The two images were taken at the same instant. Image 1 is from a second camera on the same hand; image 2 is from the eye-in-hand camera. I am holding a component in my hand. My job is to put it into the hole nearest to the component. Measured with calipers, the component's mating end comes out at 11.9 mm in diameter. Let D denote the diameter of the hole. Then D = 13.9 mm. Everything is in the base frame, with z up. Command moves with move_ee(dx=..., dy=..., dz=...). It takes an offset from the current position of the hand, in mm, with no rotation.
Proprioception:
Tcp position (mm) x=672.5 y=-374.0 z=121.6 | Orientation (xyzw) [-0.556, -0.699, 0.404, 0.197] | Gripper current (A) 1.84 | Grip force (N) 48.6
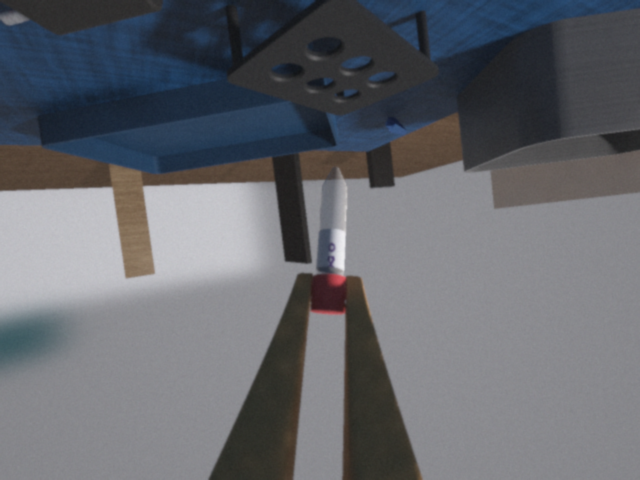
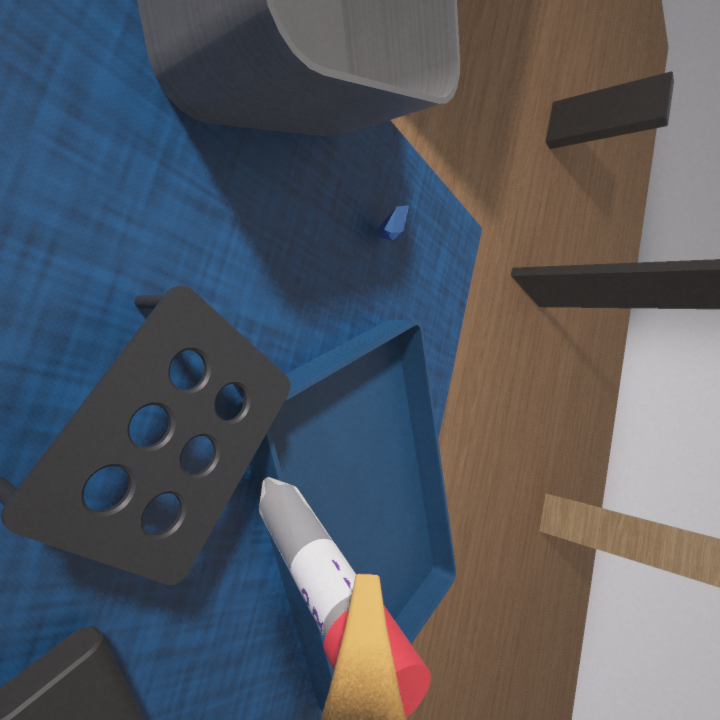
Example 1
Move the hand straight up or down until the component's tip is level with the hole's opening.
move_ee(dx=0.0, dy=0.0, dz=-41.3)
